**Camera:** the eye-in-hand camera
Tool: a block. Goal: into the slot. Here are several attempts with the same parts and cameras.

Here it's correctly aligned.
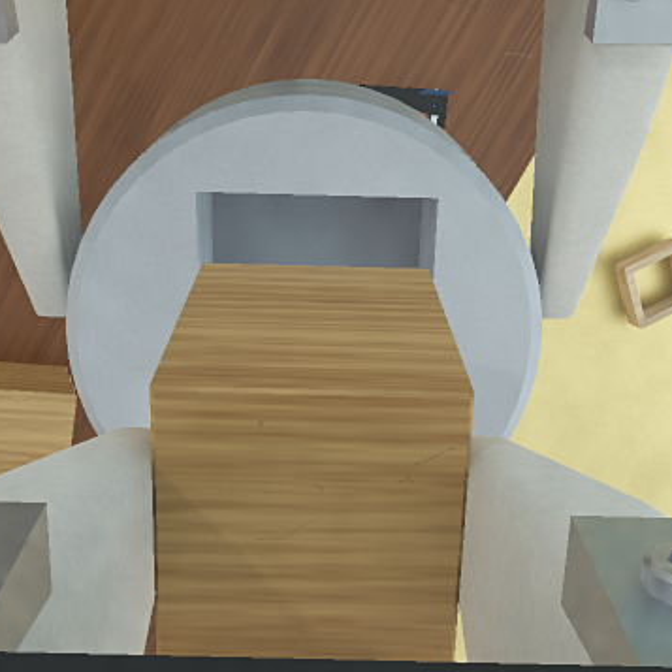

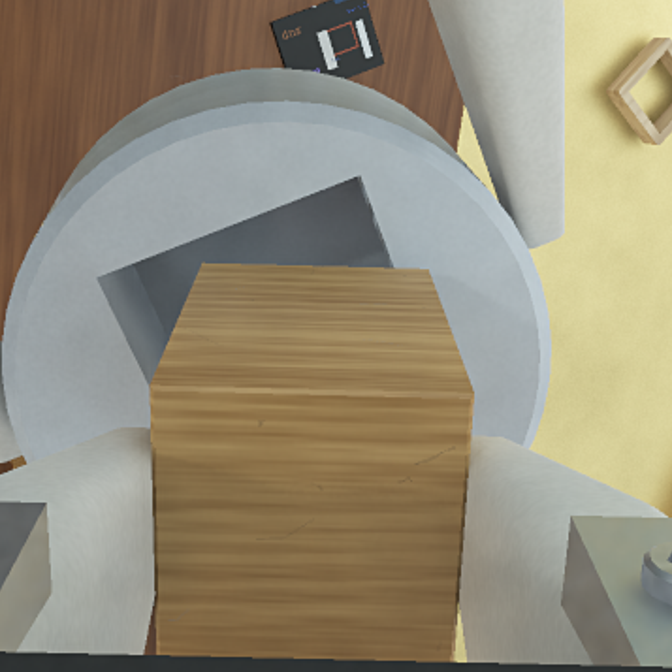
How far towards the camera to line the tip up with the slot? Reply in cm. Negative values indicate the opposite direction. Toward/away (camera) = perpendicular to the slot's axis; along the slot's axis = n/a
0.21
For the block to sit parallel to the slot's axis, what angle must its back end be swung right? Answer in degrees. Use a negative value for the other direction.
4
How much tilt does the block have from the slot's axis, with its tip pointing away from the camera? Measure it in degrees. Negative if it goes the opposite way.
5
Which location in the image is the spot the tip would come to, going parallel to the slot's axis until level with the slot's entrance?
(310, 358)

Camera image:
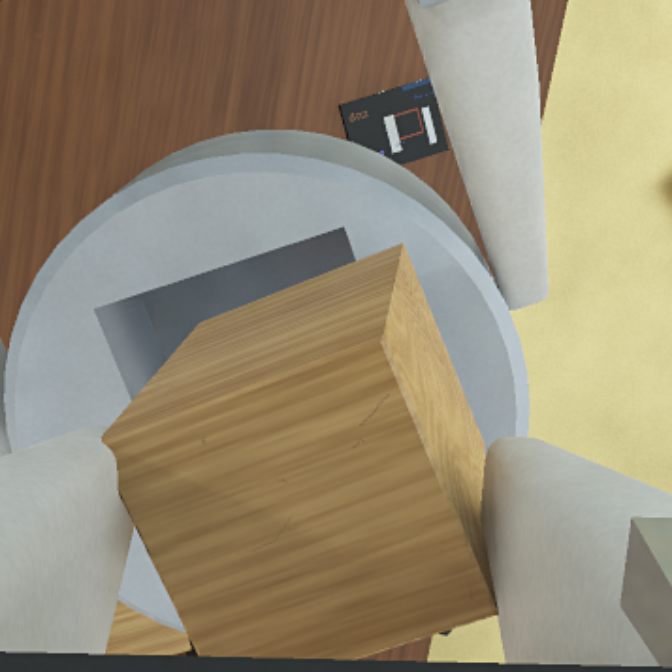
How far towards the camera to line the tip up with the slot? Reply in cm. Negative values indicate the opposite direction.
-0.59
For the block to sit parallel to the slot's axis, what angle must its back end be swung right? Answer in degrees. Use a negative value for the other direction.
4
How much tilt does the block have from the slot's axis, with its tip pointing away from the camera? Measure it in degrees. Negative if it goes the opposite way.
1
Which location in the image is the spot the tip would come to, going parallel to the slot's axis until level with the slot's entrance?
(343, 362)

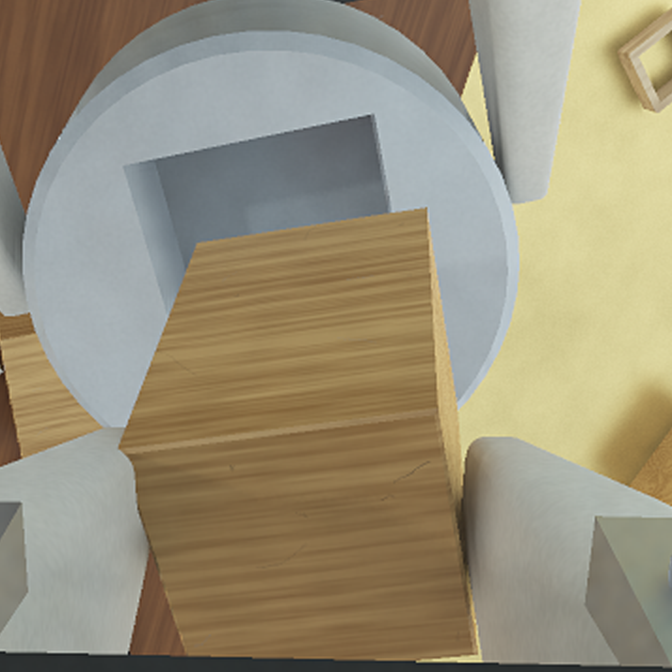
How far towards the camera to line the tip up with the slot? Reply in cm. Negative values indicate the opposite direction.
-0.07
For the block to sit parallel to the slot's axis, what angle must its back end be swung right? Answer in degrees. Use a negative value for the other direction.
5
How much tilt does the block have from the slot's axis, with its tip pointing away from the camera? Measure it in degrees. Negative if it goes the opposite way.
-1
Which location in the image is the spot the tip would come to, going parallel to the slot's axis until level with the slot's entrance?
(324, 250)

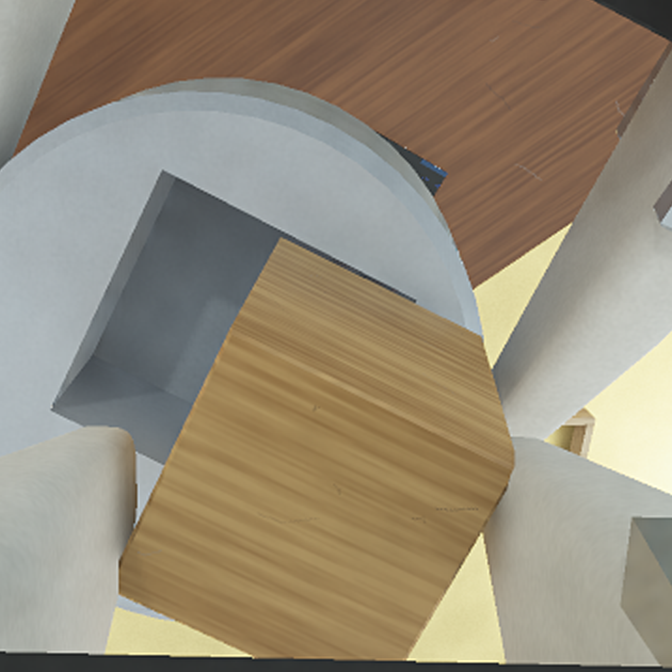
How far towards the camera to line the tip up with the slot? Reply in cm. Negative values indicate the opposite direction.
0.01
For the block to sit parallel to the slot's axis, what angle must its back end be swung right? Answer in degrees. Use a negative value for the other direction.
2
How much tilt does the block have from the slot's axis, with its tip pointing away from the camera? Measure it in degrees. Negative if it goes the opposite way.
1
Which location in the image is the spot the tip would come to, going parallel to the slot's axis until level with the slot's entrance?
(332, 379)

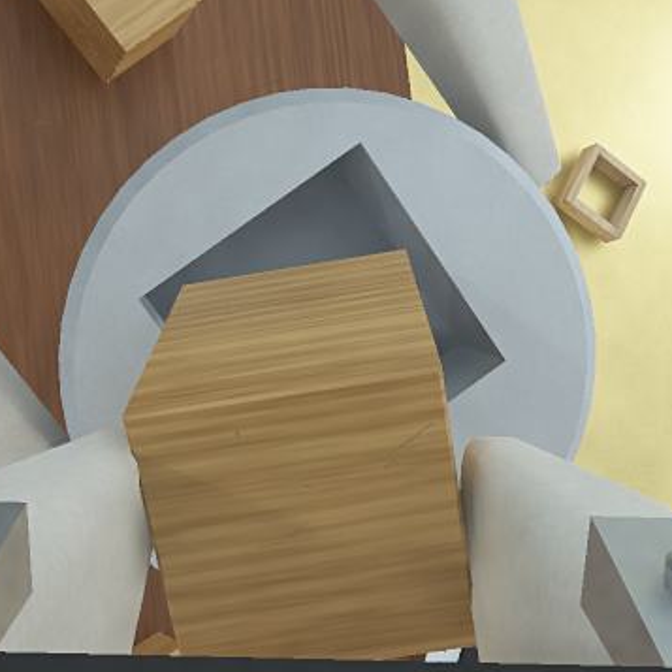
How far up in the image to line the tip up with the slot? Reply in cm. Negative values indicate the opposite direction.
0.51
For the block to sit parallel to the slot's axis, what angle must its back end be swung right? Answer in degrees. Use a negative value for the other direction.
8
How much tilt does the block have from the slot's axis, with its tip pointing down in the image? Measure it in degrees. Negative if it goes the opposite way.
-12
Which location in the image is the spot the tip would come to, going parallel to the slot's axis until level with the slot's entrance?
(306, 366)

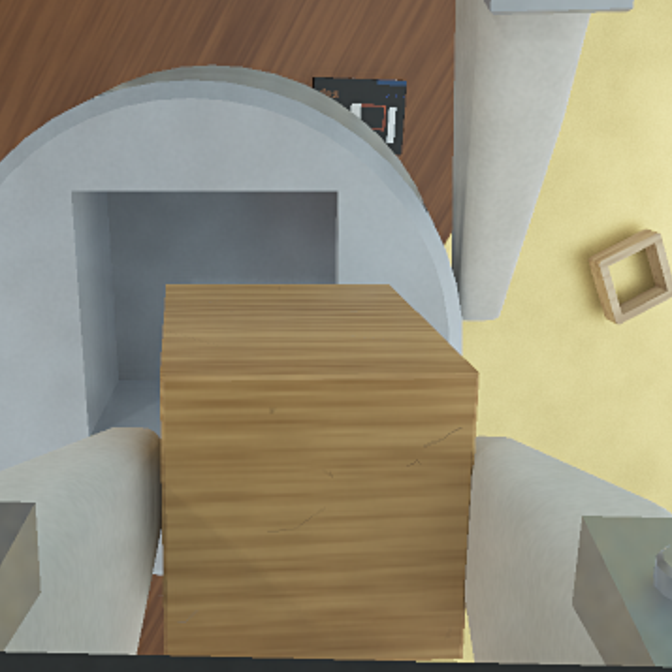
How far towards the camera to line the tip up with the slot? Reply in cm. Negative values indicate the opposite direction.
0.37
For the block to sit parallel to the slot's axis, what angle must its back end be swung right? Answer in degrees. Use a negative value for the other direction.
-6
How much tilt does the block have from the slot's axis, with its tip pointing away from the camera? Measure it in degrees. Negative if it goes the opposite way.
6
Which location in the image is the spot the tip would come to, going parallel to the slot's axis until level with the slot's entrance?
(281, 359)

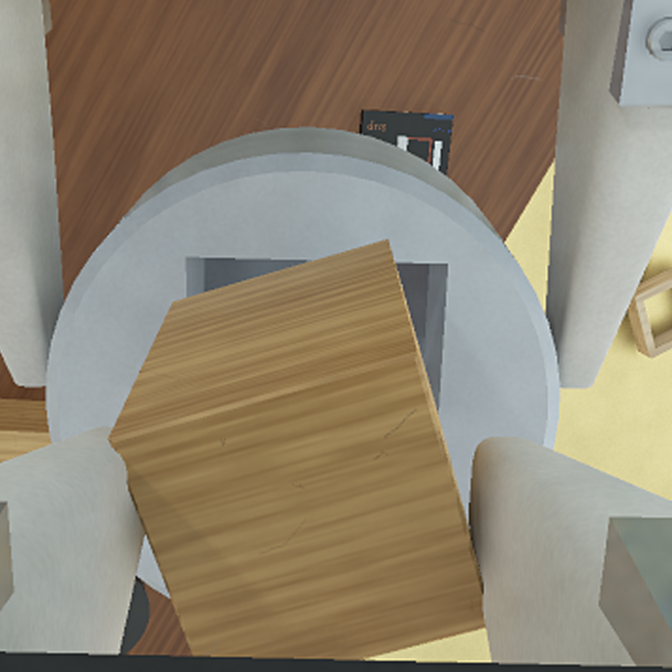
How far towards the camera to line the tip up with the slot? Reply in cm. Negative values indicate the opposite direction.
-0.64
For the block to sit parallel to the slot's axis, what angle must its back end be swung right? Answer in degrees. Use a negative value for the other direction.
0
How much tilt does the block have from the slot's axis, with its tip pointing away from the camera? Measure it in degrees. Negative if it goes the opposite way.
0
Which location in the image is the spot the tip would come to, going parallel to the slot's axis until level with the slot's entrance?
(312, 342)
